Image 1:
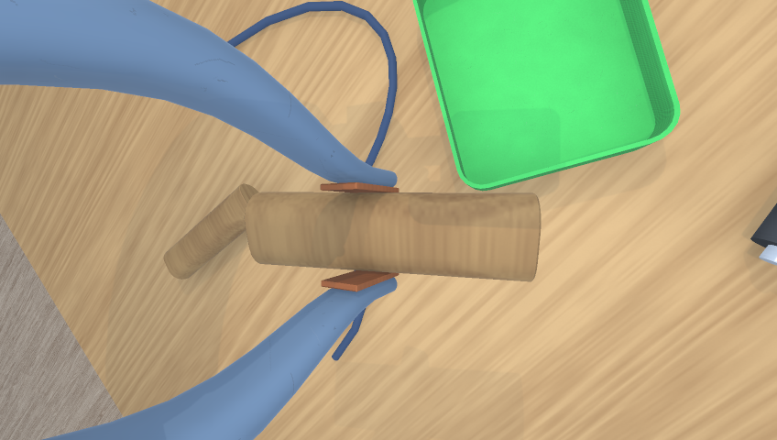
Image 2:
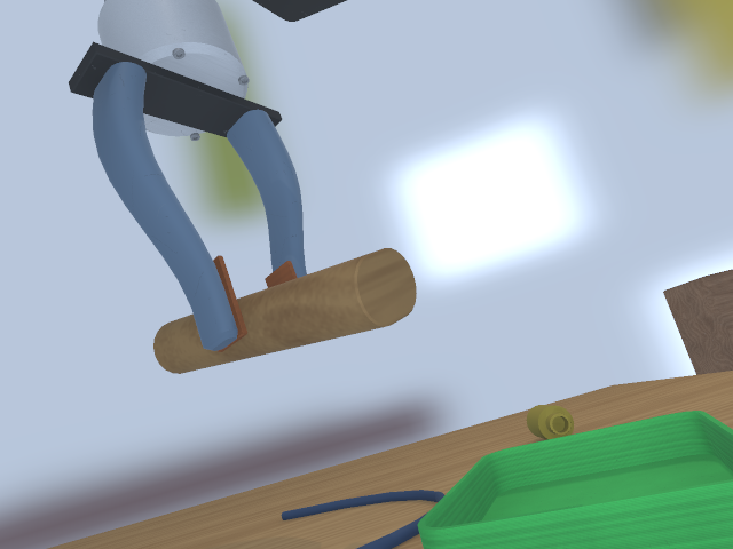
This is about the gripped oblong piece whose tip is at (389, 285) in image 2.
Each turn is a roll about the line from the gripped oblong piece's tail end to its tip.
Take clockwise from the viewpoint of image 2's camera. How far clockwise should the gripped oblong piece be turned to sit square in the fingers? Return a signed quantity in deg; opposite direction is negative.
15
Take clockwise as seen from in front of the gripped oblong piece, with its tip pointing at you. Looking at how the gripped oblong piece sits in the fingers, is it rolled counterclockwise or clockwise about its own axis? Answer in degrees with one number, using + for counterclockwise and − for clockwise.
15
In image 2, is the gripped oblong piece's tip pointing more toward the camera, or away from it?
toward
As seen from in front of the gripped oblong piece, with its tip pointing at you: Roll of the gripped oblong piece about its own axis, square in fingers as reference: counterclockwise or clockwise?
counterclockwise
